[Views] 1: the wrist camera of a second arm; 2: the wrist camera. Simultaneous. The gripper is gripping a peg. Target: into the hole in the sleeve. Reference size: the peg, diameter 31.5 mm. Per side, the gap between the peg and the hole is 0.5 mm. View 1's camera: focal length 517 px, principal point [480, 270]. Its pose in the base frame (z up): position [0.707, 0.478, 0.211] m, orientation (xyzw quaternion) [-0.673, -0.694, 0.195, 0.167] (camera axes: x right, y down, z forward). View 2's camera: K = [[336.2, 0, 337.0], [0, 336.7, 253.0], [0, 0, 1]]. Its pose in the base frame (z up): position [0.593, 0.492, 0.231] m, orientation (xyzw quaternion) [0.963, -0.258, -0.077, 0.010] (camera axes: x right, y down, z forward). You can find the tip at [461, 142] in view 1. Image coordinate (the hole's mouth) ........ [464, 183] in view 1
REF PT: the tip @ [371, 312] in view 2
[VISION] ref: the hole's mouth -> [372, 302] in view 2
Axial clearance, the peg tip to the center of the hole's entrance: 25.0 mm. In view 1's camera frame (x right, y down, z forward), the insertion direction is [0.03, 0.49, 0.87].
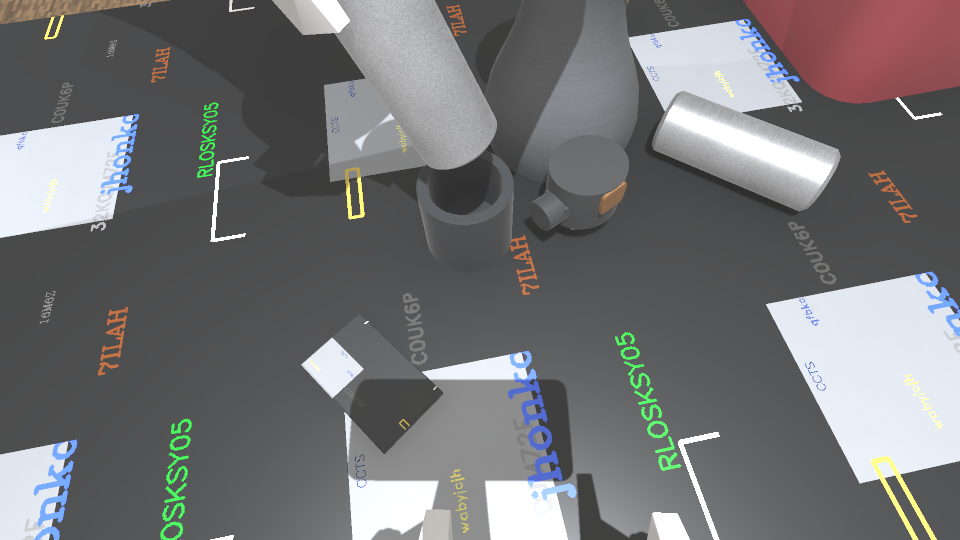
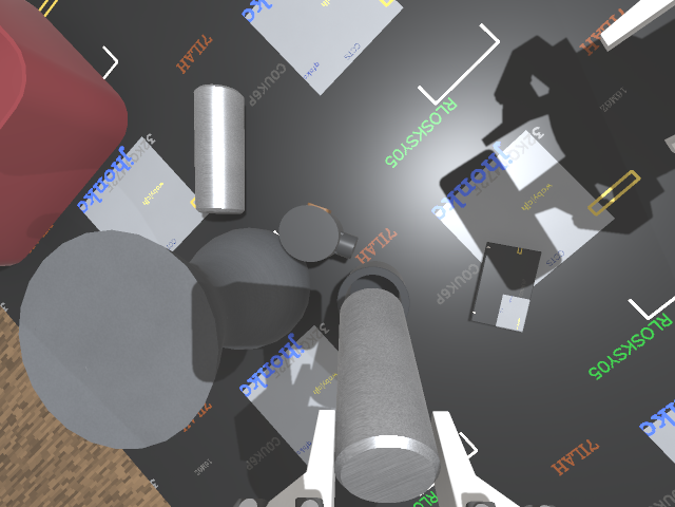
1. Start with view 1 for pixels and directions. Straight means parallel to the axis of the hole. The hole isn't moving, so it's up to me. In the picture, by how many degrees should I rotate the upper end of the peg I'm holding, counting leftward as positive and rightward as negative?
-22.3°
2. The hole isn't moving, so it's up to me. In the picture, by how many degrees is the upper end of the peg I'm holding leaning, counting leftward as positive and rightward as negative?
22.3°
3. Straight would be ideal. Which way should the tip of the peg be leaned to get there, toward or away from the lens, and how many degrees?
Away from the lens, 10.0°
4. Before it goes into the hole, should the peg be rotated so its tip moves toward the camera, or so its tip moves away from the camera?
It should be rotated so its tip moves away from the camera.
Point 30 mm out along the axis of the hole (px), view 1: [460, 132]
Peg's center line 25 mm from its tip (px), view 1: [429, 89]
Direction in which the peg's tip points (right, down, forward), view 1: [0.42, 0.56, 0.72]
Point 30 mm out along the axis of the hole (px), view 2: [370, 315]
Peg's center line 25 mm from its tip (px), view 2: [374, 347]
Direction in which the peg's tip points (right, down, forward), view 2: [0.03, -0.45, 0.89]
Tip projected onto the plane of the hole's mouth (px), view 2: [373, 302]
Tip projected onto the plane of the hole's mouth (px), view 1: [465, 184]
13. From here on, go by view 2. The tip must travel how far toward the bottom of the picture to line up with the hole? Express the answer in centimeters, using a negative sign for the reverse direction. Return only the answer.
0.0
